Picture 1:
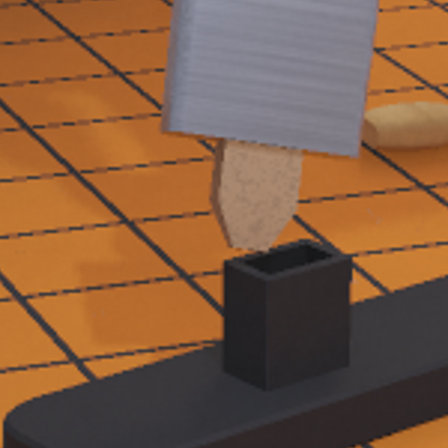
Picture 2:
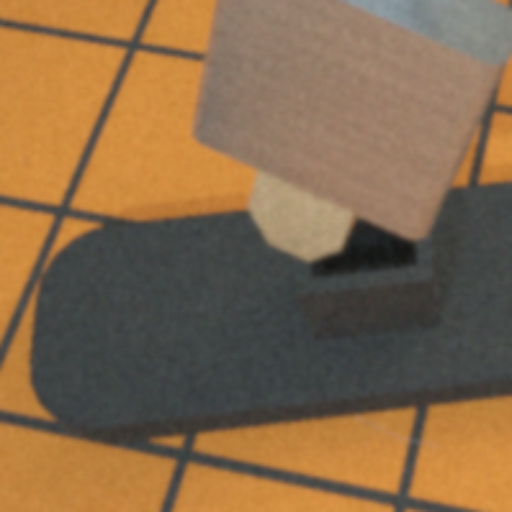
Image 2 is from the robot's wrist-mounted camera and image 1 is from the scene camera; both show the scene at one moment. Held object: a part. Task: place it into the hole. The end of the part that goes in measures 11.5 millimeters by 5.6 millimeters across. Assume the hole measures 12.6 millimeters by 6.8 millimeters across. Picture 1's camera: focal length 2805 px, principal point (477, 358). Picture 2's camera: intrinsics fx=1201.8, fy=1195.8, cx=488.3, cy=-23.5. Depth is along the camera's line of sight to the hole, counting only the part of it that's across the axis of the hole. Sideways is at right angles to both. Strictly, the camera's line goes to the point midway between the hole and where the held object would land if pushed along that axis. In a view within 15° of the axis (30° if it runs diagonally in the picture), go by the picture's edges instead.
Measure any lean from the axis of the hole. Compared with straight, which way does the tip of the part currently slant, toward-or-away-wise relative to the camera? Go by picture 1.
Toward the camera
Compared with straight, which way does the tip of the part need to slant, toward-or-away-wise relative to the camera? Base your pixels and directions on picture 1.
Away from the camera
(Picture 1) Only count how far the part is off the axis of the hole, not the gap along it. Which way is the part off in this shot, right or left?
It's off to the left.
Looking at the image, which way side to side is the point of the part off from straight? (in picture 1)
Left
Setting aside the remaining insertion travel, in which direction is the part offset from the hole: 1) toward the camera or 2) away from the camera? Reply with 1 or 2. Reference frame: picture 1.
1
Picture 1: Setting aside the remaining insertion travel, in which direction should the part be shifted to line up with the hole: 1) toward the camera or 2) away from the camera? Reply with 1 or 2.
2
